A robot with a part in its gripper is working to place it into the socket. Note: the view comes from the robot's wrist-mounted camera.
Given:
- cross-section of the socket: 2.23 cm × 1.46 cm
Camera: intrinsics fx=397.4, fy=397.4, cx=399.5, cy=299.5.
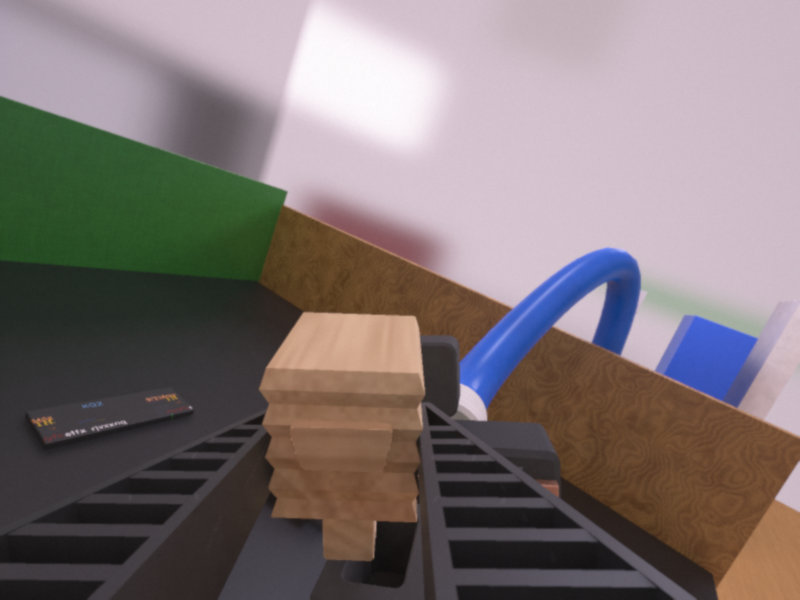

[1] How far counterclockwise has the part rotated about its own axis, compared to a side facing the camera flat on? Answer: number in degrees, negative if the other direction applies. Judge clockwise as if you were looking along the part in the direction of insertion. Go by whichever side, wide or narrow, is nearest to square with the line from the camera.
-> -7
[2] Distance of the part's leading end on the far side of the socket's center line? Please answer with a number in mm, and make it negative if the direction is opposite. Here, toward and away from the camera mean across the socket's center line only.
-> 2.8
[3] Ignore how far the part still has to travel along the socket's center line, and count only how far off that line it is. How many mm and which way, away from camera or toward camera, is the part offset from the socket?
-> 2.8 mm away from the camera.
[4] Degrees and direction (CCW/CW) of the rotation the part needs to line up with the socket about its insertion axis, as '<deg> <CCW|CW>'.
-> 11 CW
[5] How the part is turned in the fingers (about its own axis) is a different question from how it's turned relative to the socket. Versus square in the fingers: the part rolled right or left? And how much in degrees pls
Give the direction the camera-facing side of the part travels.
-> 0°
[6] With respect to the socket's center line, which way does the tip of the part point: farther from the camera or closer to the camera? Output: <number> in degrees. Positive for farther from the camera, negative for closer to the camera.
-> 10
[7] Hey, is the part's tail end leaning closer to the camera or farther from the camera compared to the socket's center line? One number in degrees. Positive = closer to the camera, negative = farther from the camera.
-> 10
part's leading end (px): (353, 526)
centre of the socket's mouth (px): (383, 545)
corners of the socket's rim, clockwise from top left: (368, 512), (418, 517), (402, 587), (340, 578)
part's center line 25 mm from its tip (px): (352, 446)
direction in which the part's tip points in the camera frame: [-0.03, 0.95, 0.32]
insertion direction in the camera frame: [0.06, 0.98, 0.17]
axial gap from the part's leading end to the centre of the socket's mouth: 4.4 mm
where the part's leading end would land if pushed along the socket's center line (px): (354, 541)
